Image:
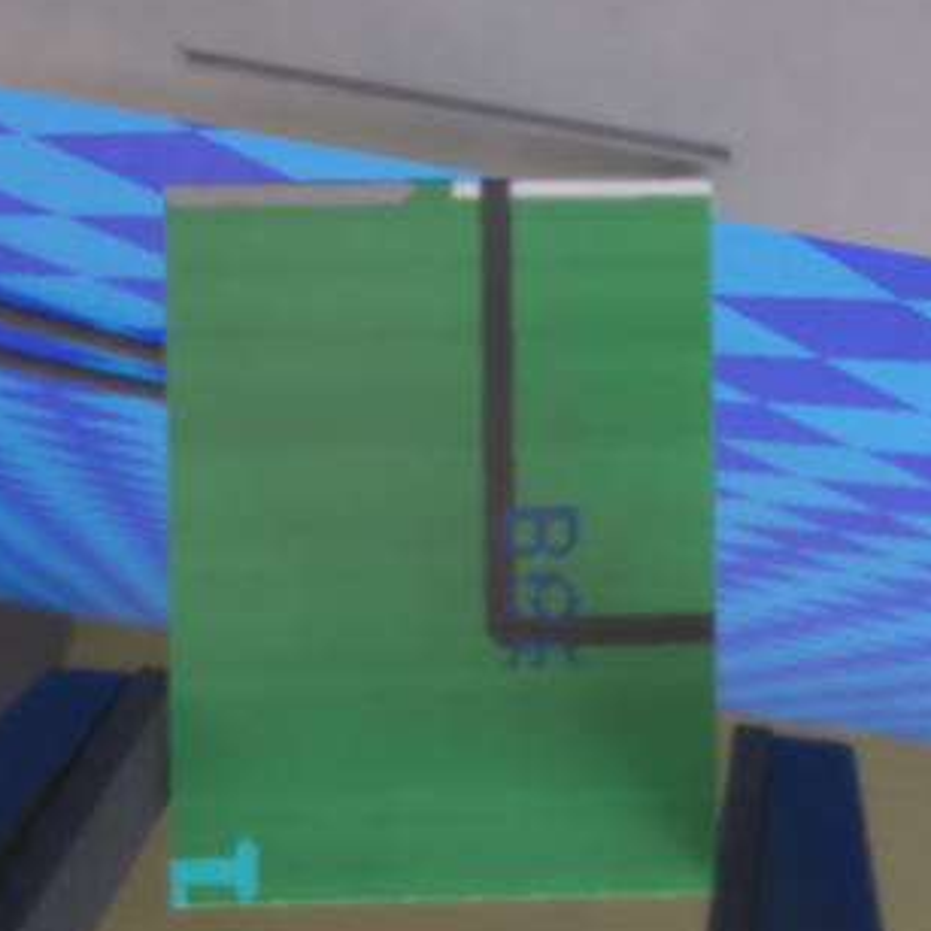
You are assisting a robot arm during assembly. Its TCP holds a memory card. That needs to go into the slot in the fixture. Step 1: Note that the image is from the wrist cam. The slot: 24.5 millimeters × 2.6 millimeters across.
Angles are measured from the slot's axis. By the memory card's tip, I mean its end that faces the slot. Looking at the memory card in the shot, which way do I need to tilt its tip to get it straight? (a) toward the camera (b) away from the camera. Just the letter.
b

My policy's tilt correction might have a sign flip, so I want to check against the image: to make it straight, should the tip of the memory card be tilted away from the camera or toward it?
The tip should be tilted away from the camera.

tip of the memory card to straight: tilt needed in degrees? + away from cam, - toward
+11°

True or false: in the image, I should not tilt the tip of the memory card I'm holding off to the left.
True

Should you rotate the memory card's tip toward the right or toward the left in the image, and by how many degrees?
Toward the right, 14°

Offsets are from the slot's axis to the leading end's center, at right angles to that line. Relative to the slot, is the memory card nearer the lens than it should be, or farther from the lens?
Farther

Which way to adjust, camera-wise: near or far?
Near.

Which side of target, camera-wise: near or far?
Far.
